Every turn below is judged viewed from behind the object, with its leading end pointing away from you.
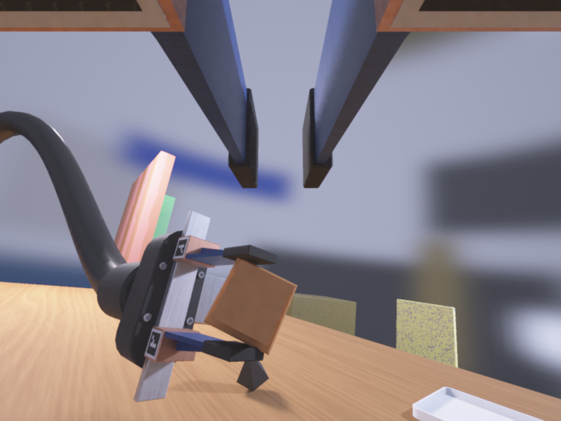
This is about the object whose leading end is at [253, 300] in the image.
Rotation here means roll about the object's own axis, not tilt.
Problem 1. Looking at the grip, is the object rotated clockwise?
no

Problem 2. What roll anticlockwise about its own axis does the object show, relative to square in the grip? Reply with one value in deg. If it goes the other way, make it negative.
18
